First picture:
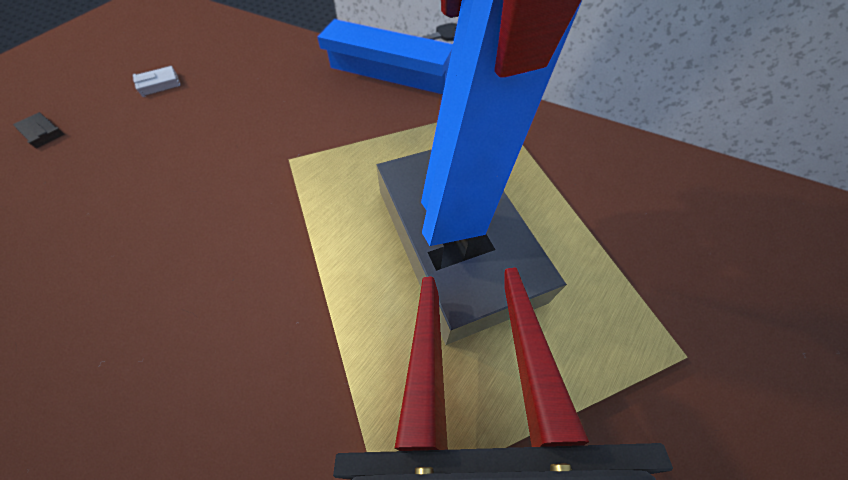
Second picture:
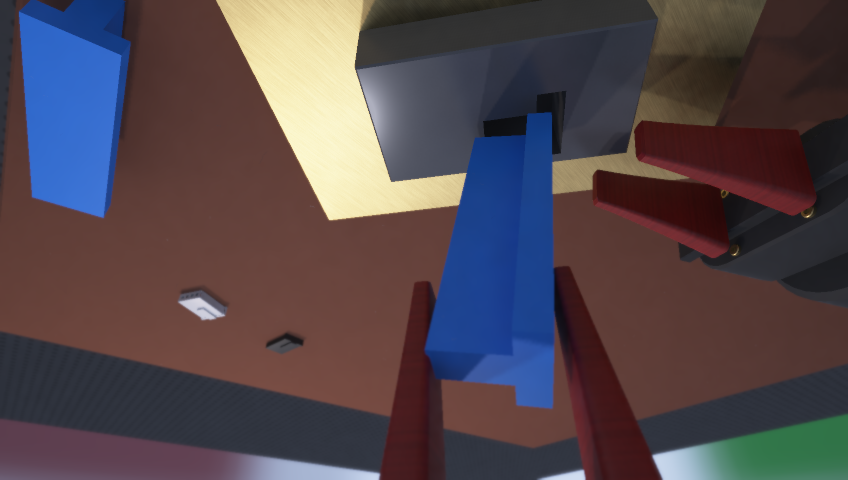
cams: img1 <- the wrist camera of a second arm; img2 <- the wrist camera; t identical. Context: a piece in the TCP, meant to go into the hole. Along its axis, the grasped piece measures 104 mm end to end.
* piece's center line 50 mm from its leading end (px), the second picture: [504, 226]
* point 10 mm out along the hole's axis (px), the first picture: [454, 222]
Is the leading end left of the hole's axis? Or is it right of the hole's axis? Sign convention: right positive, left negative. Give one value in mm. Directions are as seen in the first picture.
-5.3
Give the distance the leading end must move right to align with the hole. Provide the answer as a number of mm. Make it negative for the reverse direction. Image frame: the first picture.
+5.3
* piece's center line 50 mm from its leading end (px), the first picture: [471, 120]
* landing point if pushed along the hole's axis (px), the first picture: [443, 227]
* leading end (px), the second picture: [513, 149]
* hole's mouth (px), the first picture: [452, 234]
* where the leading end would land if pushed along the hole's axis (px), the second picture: [510, 136]
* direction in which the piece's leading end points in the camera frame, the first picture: [-0.16, 0.69, 0.70]
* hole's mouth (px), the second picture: [523, 129]
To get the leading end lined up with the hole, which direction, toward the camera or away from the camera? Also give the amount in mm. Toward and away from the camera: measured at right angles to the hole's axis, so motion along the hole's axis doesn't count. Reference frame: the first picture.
toward, 2.8 mm
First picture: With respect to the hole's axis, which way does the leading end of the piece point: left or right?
left
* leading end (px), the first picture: [444, 219]
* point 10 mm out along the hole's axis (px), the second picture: [526, 146]
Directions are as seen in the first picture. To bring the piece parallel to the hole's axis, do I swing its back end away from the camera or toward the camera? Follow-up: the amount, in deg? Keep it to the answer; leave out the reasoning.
toward, 15°
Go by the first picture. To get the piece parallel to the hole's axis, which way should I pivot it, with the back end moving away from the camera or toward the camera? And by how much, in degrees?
toward, 15°
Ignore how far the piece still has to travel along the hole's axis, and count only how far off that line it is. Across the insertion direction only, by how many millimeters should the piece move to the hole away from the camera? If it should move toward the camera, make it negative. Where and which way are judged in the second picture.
-2.3 mm
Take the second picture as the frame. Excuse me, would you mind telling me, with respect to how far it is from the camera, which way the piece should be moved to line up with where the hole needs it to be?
Nearer the camera
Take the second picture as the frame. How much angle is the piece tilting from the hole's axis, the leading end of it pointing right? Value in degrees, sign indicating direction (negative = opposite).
+8
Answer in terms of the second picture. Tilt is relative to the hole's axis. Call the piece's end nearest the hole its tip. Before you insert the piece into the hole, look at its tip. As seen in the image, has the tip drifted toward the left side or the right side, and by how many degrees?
The right side, 8 degrees
